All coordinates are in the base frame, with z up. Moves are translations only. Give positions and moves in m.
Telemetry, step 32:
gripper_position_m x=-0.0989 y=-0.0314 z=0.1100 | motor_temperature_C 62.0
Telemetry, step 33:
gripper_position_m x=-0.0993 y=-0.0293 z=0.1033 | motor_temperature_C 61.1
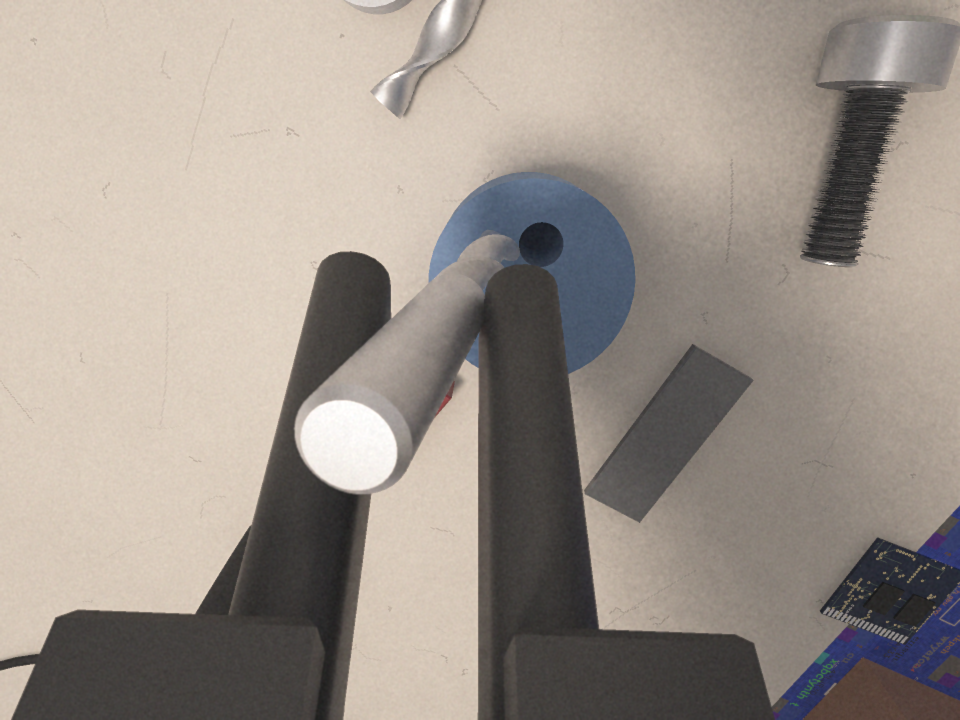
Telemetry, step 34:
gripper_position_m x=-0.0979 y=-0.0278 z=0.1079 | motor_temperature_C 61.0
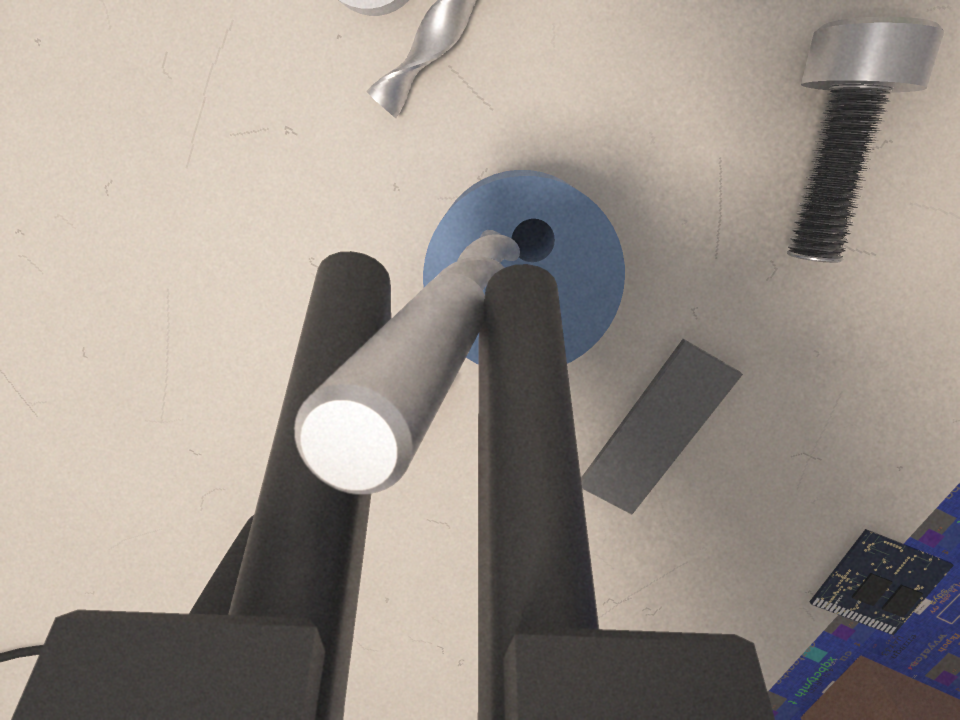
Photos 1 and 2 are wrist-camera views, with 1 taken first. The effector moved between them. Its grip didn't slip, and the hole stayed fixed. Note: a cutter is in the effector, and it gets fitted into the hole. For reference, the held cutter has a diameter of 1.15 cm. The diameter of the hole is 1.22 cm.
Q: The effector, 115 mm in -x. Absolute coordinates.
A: x=-0.2129 y=-0.0278 z=0.1079
